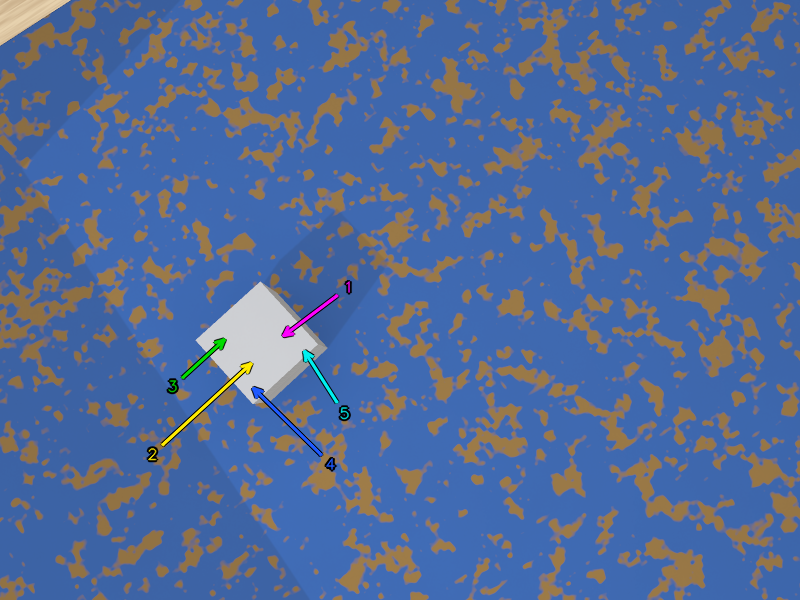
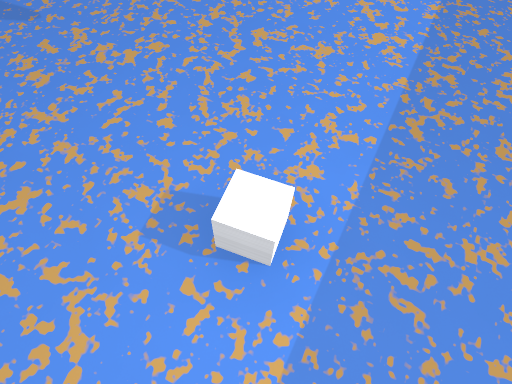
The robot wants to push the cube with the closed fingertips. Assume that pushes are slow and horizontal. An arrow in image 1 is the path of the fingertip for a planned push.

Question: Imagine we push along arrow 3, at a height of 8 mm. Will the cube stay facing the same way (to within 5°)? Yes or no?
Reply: No
